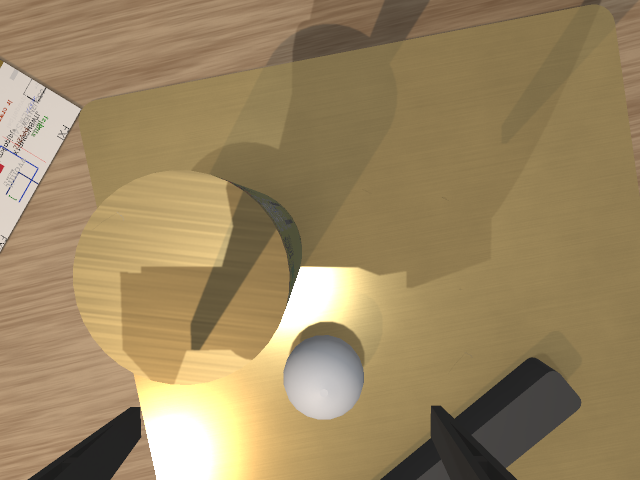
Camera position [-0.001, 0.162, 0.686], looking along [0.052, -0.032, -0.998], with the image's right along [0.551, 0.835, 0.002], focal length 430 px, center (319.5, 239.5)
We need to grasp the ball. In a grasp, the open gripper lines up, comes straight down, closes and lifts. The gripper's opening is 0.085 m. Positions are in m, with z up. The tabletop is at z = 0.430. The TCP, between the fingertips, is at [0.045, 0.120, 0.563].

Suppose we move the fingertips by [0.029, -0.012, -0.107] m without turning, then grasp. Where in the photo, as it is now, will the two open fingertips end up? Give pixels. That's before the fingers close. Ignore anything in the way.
[234, 381] and [390, 381]

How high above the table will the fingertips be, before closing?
0.027 m

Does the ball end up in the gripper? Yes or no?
Yes

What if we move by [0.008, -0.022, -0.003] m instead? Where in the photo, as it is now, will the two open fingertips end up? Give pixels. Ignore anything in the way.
[102, 477] and [382, 476]

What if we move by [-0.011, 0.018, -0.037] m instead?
[204, 323] and [429, 322]
